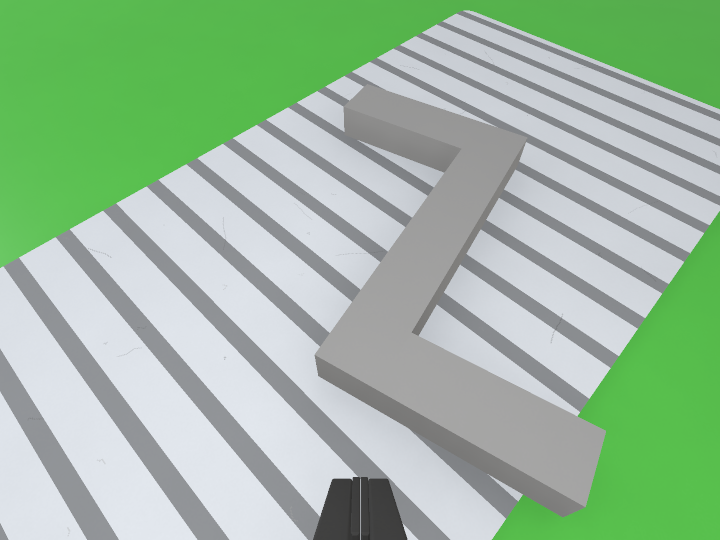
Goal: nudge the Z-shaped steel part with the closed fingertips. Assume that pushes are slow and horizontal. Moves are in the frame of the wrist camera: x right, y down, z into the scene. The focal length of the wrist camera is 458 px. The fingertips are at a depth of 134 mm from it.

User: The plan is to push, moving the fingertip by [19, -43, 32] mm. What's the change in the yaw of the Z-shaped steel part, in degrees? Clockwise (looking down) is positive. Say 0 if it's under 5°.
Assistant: 0

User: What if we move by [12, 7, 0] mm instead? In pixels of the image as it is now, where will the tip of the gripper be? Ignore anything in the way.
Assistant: [399, 517]

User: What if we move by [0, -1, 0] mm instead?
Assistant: [360, 490]

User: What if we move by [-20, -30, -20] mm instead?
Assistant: [280, 410]

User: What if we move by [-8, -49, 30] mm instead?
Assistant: [336, 314]
